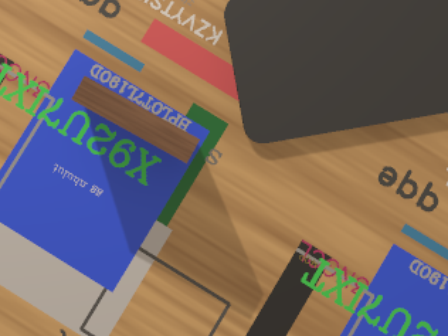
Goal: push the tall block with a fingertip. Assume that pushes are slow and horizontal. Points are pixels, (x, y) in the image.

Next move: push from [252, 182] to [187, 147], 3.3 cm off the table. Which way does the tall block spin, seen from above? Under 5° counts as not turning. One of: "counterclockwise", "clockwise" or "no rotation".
no rotation
